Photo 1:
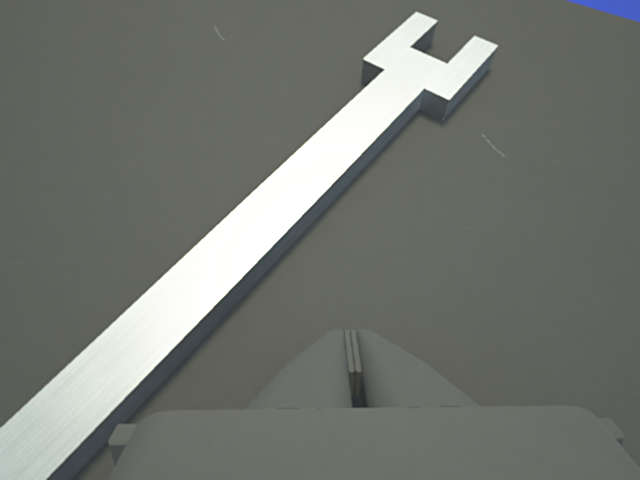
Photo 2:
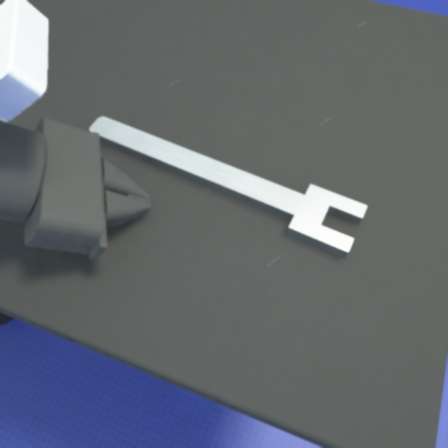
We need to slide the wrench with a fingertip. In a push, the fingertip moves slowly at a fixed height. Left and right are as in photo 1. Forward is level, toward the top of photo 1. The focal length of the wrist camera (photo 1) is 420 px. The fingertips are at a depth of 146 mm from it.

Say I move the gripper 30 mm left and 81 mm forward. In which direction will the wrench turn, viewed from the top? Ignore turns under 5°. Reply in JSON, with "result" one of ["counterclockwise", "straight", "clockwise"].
{"result": "clockwise"}

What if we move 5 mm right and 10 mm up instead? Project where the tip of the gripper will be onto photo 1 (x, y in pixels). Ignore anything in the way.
[366, 331]
